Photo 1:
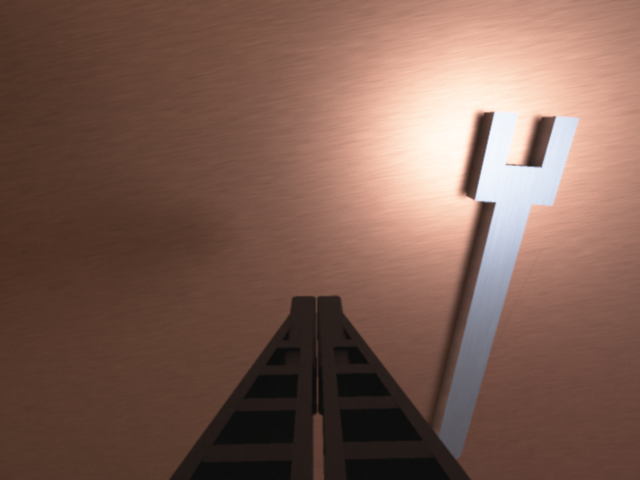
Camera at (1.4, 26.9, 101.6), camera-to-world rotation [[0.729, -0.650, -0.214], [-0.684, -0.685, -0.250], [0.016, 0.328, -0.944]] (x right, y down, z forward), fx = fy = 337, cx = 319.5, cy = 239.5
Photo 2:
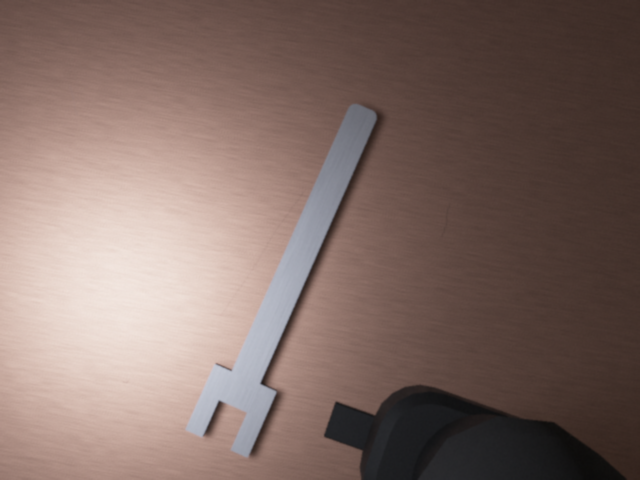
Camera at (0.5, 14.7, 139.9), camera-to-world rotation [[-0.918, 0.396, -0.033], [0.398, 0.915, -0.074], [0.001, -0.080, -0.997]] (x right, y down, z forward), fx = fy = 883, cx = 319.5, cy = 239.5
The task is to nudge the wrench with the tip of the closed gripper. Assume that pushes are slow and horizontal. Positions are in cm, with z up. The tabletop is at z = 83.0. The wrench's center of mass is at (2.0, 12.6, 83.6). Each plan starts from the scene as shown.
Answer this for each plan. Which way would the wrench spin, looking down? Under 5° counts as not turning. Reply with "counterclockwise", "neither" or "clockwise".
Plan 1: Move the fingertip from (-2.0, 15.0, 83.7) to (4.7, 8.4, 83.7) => counterclockwise
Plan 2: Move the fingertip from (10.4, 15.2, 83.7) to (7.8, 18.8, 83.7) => counterclockwise
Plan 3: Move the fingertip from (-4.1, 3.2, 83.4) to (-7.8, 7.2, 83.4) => clockwise
